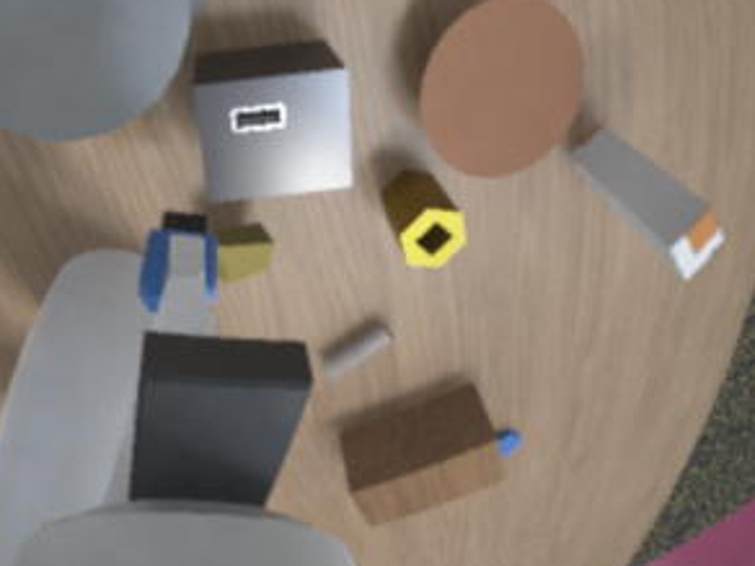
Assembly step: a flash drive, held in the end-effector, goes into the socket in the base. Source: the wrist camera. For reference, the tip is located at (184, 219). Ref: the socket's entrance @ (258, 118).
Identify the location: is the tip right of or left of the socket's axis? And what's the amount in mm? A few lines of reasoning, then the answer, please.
Tip at (184, 219), socket at (258, 118)
Gap along the axis ≈ 2.1 mm
Pushed straight in, it lands at (185, 215)
Its miss has a component of 75.0 px left
Scale that way ≈ 3.79 px/mm
Offset = 75.0 / 3.79 = 19.8 mm
So: 19.8 mm left

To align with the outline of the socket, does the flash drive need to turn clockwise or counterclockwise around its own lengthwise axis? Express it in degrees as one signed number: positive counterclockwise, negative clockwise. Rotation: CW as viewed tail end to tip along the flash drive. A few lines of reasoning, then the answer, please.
Across its tip, its midline runs from (162, 216) to (206, 221)
Matched to the socket, that would run from (163, 221) to (206, 217)
So it's rolled about 14° clockwise
So: +14

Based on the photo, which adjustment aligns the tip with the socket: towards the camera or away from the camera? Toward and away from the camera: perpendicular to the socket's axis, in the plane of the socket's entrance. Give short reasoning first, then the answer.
Tip at (184, 219), socket at (258, 118)
Gap along the axis ≈ 2.1 mm
Pushed straight in, it lands at (185, 215)
Its miss has a component of 95.9 px away from the camera
Scale that way ≈ 3.38 px/mm
Offset = 95.9 / 3.38 = 28.4 mm
So: Towards

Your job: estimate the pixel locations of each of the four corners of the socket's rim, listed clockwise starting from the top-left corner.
(233, 112), (281, 106), (282, 123), (235, 129)

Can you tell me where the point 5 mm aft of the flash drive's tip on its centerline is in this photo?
(183, 228)

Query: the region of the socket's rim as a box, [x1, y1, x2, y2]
[233, 106, 282, 129]

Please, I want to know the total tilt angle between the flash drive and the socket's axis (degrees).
1
